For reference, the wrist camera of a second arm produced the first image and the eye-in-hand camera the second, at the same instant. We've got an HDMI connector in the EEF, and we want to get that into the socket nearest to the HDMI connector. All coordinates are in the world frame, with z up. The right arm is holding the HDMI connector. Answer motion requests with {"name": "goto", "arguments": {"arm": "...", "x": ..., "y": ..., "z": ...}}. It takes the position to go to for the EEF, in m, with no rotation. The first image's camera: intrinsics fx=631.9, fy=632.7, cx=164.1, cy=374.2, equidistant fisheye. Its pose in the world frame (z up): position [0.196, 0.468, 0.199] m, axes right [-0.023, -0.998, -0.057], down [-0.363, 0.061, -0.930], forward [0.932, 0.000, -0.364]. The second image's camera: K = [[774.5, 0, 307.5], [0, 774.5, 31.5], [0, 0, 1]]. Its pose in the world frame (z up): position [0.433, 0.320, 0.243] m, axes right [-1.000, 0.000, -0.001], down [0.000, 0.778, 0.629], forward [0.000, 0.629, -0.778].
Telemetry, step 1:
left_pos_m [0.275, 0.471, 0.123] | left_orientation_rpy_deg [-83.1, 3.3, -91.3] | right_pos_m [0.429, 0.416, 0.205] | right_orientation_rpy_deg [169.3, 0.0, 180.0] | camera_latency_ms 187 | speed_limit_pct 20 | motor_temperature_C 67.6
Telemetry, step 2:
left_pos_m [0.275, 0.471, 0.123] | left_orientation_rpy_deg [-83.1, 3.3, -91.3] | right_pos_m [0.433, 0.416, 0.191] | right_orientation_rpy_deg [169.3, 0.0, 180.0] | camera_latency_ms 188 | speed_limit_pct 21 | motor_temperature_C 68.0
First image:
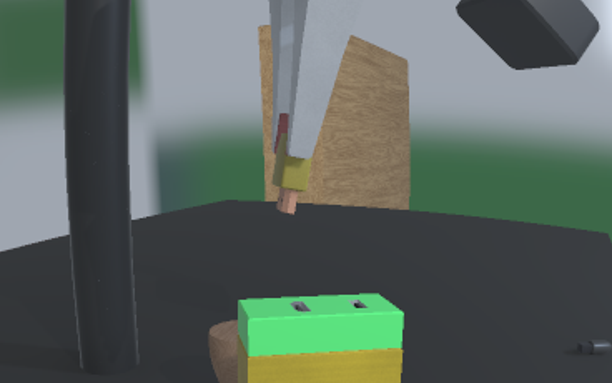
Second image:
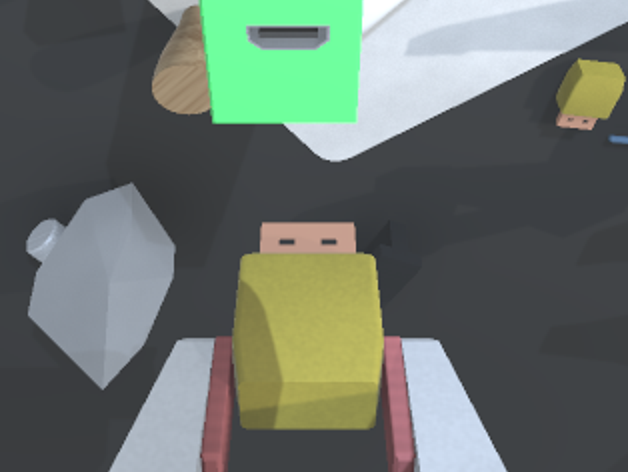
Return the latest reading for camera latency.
188 ms
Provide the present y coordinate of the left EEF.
0.471 m
